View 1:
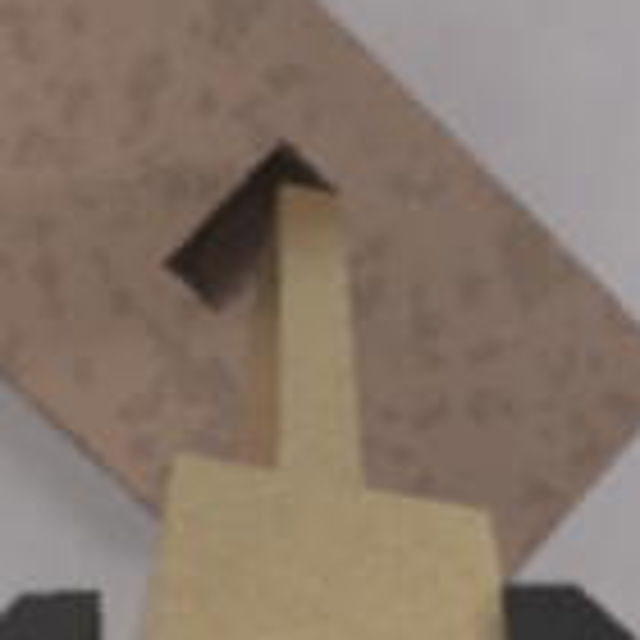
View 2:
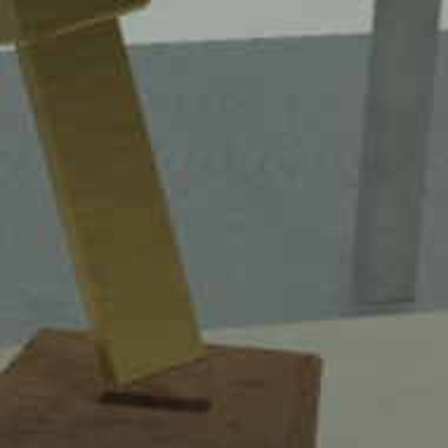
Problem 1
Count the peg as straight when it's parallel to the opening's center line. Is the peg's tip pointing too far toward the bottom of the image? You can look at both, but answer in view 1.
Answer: No
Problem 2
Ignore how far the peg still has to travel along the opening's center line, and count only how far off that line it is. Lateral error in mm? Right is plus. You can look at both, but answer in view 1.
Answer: 2.8 mm
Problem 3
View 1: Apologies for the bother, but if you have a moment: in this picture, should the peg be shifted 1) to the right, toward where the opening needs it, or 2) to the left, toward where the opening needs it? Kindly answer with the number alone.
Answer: 2
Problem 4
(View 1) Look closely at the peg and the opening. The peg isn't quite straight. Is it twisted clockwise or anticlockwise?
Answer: anticlockwise
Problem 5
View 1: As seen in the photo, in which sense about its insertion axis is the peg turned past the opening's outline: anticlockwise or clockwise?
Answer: anticlockwise
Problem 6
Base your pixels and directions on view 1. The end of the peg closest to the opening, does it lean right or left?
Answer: It leans right.
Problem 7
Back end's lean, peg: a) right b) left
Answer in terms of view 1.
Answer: b
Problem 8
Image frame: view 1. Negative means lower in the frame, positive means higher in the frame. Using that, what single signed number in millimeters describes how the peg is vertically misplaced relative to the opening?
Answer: -1.9 mm
